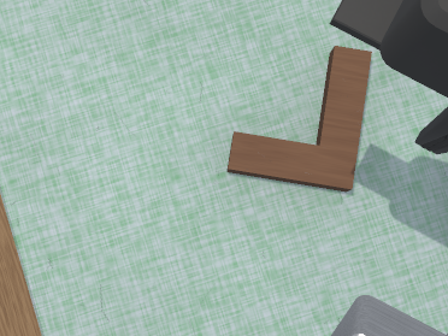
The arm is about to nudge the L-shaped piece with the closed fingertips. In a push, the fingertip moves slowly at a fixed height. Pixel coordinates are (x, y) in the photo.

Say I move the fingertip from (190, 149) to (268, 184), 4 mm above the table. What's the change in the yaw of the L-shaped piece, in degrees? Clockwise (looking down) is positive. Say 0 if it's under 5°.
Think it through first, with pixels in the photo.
In the photo, it goes mostly right.
The center of mass is at (314, 134).
The push's line passes below the center of mass.
Pushing right, below the center of mass, turns it counterclockwise.
Answer: -20
